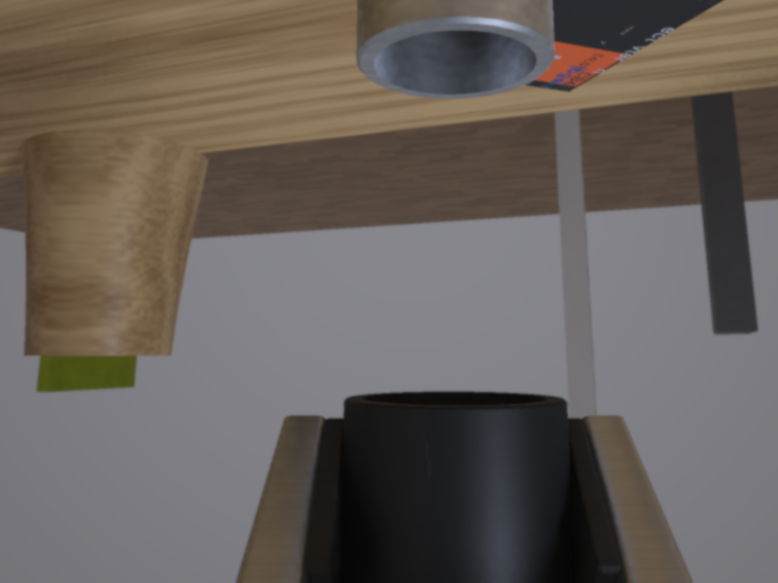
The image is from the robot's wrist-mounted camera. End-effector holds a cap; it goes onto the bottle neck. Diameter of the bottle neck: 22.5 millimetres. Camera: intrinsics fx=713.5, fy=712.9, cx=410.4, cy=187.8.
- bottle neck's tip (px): (454, 65)
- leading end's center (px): (454, 397)
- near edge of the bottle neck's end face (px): (454, 23)
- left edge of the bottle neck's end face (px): (360, 68)
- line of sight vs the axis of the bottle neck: 67.2 degrees
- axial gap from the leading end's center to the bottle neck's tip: 37.6 mm
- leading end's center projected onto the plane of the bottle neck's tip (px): (450, 119)
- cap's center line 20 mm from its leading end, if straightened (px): (456, 567)
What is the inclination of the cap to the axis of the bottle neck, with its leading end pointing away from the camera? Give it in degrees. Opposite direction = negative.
-0.6
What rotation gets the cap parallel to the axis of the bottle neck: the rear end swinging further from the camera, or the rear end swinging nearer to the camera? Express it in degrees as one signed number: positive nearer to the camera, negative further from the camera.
0.6
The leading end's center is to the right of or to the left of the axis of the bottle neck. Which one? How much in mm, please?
left, 0.6 mm
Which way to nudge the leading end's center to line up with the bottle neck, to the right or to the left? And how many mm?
right, 0.6 mm
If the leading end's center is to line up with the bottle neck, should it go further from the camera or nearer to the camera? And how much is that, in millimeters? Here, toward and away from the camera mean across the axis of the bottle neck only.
nearer, 19.3 mm
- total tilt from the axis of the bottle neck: 0.6 degrees
